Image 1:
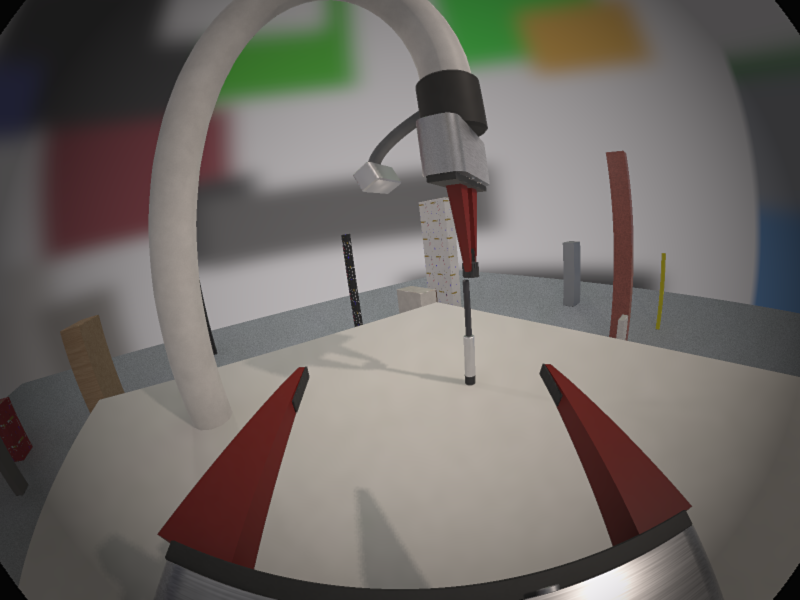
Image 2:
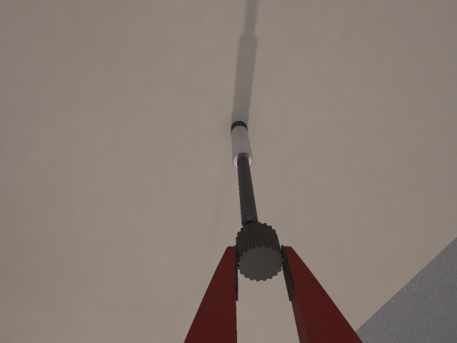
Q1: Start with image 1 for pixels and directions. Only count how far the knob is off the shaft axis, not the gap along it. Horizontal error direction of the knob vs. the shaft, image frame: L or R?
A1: R
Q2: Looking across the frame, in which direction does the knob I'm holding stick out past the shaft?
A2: To the right.
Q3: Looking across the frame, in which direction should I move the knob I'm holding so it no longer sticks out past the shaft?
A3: To the left.
